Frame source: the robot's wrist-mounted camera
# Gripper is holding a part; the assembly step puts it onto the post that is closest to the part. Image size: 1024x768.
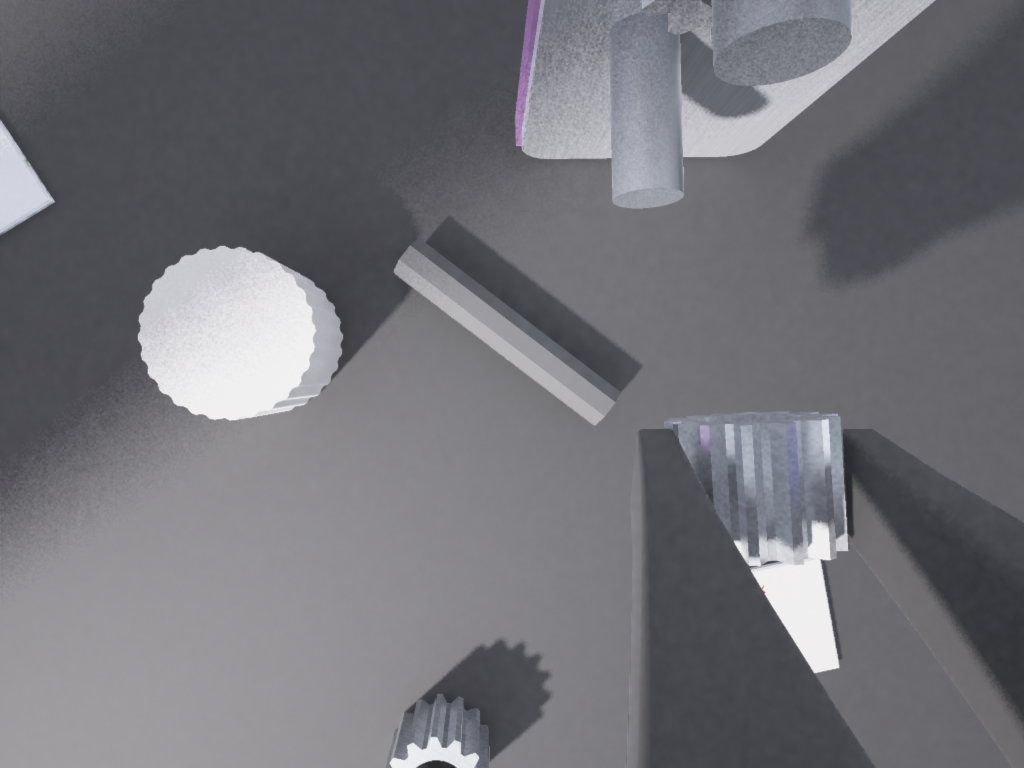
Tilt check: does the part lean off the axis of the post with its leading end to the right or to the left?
Left
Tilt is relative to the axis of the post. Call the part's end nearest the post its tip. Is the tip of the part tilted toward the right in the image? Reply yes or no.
no
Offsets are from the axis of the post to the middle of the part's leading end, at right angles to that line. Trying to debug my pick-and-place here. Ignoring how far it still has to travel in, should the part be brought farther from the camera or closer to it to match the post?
Farther
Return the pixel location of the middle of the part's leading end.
(747, 417)
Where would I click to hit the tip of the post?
(647, 198)
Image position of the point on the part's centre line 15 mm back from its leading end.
(752, 498)
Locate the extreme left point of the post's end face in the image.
(612, 202)
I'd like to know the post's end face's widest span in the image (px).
71 px
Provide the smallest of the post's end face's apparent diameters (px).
19 px
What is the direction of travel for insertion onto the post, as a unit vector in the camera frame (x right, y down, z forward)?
[-0.03, -1.00, -0.02]
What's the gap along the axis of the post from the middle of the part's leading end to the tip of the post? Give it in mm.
43.3 mm
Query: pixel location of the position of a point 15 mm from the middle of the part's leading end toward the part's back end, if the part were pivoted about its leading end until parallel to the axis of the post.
(749, 498)
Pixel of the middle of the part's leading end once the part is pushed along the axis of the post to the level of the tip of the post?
(742, 181)
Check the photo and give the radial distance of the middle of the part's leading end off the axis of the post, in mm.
17.7 mm
